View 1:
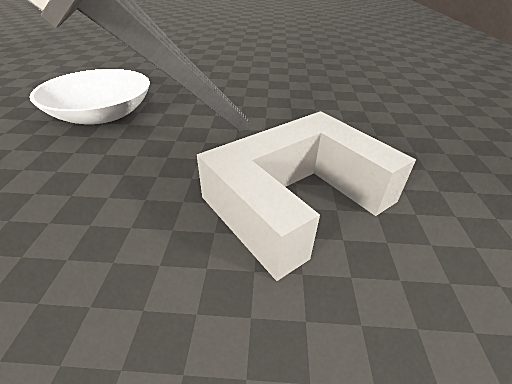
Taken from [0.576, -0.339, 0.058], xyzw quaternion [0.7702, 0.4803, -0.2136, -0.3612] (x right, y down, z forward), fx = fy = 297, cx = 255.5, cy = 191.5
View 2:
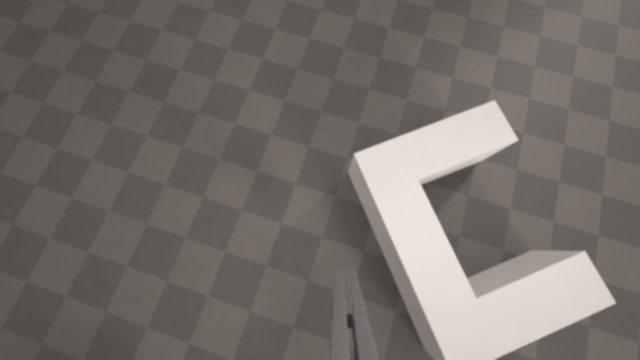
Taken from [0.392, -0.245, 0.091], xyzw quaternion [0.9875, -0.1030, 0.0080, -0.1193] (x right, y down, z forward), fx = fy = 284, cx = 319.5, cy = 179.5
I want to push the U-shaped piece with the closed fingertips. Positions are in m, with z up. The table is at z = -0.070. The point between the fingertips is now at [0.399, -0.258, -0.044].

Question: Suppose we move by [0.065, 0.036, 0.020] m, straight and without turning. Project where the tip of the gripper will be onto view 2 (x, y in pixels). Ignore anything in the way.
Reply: [478, 160]

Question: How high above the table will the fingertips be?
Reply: 0.045 m

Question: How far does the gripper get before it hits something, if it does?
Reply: About 0.024 m
